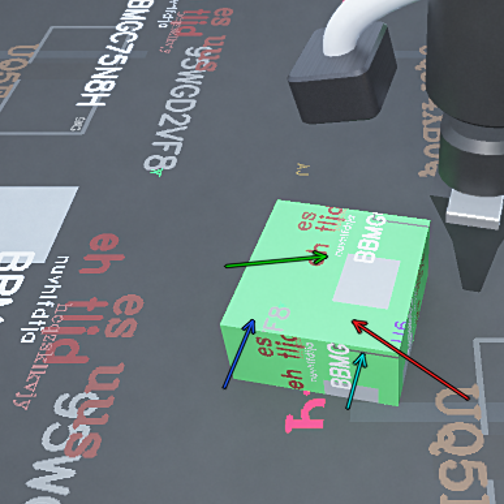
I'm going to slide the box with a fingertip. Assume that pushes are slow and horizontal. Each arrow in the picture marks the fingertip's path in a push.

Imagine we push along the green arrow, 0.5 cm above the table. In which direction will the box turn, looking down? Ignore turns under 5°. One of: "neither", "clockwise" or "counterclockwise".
clockwise
